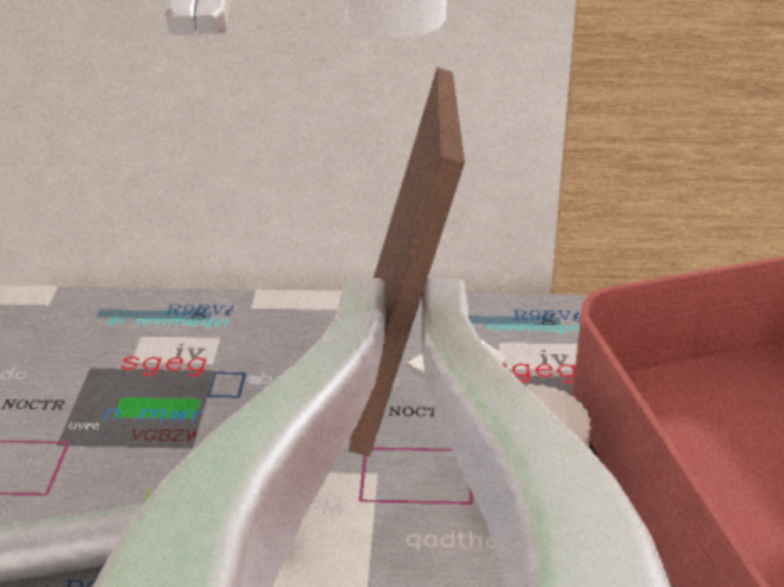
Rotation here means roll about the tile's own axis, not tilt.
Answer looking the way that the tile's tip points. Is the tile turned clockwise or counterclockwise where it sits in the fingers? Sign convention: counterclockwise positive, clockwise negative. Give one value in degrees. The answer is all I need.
-17
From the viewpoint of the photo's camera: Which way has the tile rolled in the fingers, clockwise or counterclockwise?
Clockwise
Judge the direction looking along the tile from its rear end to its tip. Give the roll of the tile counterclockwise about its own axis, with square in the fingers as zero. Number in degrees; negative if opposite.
-17
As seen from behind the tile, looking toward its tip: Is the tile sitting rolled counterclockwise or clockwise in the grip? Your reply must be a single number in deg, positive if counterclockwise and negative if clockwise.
-17
